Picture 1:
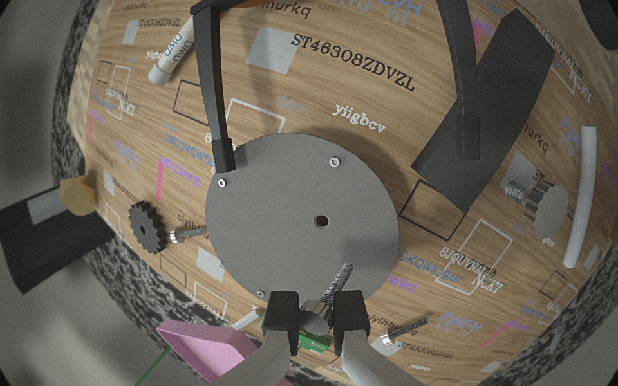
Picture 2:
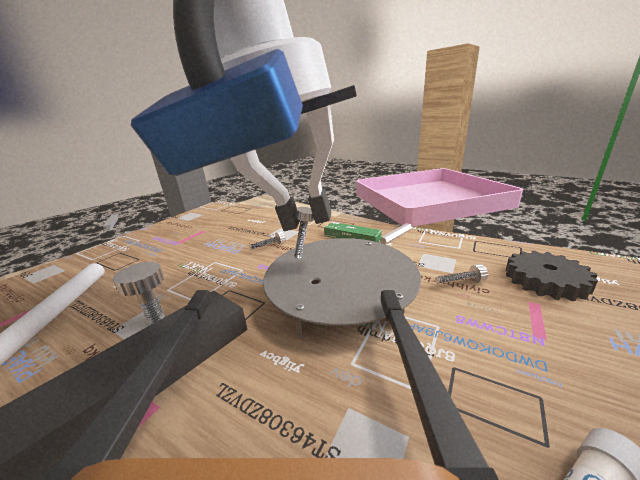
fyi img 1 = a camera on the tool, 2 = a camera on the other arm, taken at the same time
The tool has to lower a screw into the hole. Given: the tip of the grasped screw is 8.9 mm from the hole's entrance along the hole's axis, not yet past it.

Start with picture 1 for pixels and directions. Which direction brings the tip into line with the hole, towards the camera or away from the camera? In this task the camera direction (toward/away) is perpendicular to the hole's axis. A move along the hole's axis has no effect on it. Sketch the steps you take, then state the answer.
Picture 1: tip at (349, 267), hole at (321, 221)
Picture 2: tip at (297, 256), hole at (315, 280)
Let g be the gap along the axis, d the offset away from picture 1's camera, and s the offset to the right in picture 1
s ≈ 18.8 mm
In picture 1 it looks 15.2 mm out along the axis: 0.45 g + 0.88 d - 0.17 s = 15.2
In picture 2 it looks 19.5 mm out along the axis: 0.84 g + 0.52 d + 0.19 s = 19.5
Solving: g = 8.8 mm, d = 16.4 mm
=> towards

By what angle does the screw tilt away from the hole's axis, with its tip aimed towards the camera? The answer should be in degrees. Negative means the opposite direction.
+4

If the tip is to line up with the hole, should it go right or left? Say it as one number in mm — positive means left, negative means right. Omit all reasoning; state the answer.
+18.8

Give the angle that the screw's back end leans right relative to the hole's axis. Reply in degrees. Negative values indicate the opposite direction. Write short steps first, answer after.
Tip at (349, 267)
30 mm back along its center line: (322, 308)
If it were straight, that would be at (341, 311)
The difference has a component of 19.1 px left
At about 2.56 px/mm, that's 19.1 / 2.56 = 7.5 mm
Its back end leans asin(7.5 / 30) = 14° that way, so its tip points right
=> -14
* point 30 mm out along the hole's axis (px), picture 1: (307, 254)
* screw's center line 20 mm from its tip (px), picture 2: (301, 233)
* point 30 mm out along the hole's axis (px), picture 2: (311, 243)
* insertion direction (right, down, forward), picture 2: [0.07, 0.90, 0.43]
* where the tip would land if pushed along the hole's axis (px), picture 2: (298, 266)
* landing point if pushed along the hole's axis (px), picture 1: (350, 257)
